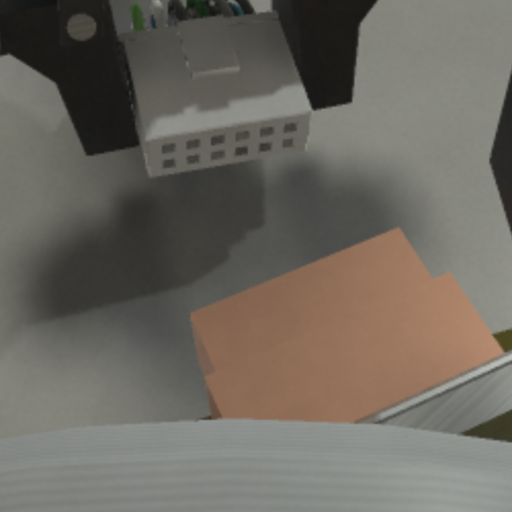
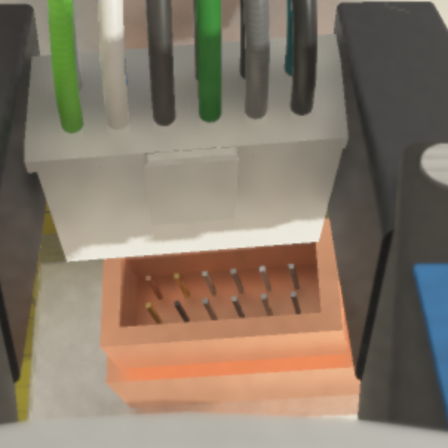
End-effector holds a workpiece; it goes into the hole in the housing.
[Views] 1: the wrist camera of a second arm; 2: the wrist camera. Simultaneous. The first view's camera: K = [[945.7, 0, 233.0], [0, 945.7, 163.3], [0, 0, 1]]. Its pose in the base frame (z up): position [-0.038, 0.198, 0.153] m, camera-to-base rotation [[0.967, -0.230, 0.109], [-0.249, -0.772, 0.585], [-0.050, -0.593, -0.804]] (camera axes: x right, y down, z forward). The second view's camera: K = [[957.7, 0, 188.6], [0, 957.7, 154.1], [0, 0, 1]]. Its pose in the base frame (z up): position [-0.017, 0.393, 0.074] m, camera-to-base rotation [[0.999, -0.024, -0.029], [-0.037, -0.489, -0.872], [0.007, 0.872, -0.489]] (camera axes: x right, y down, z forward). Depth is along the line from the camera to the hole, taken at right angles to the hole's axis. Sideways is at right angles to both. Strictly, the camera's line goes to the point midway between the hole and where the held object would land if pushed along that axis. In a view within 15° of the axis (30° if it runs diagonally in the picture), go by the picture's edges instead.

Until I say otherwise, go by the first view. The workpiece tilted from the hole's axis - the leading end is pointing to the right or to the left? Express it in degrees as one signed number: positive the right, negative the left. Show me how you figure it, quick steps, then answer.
Leading end at (229, 145)
20 mm back along its center line: (204, 60)
If it were straight, that would be at (185, 66)
The difference has a component of 19.5 px to the right
At about 5.52 px/mm, that's 19.5 / 5.52 = 3.5 mm
Its back end leans asin(3.5 / 20) = 10° that way, so its leading end points to the left
So: -10

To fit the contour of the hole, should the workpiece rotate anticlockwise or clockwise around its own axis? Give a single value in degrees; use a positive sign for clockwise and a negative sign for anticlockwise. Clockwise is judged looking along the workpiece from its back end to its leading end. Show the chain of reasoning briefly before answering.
Across its leading end, its midline runs from (147, 159) to (309, 131)
Matched to the hole, that would run from (148, 163) to (310, 128)
So it's rolled about 4° anticlockwise
So: 4

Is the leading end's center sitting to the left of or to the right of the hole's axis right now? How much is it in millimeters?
2.3 mm right

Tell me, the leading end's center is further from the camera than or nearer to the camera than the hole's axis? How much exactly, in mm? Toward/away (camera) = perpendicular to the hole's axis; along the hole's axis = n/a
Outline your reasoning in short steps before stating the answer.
The first view: leading end at (229, 145), hole at (296, 296)
The second view: leading end at (189, 208), hole at (217, 282)
Let g be the gap along the axis, d the offset away from the first view's camera, and s the offset to the right in the first view
s ≈ 2.3 mm
In the first view it looks 27.5 mm out along the axis: 0.9 g - 0.43 d = 27.5
In the second view it looks 8.9 mm out along the axis: 0.4 g + 0.74 d - 0.54 s = 8.9
Solving: g = 29.5 mm, d = -2.2 mm
So: 2.2 mm nearer

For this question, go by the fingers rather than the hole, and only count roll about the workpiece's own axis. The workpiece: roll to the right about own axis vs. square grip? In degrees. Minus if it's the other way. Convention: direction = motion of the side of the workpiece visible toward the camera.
4

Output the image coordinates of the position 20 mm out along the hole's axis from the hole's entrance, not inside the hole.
(243, 199)

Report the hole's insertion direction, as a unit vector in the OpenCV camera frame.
[0.40, 0.73, -0.56]

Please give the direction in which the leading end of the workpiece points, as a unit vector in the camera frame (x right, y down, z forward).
[0.23, 0.78, -0.58]

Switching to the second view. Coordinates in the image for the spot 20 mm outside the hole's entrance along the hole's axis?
(190, 223)

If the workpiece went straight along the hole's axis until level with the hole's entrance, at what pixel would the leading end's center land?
(230, 298)

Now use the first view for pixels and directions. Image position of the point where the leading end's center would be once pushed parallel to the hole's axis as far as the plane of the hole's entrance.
(306, 284)

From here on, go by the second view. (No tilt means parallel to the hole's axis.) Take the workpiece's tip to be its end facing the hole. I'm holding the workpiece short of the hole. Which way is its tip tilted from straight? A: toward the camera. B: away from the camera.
B

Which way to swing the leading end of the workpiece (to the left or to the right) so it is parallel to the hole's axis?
right

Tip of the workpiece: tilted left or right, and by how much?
Left by 9°
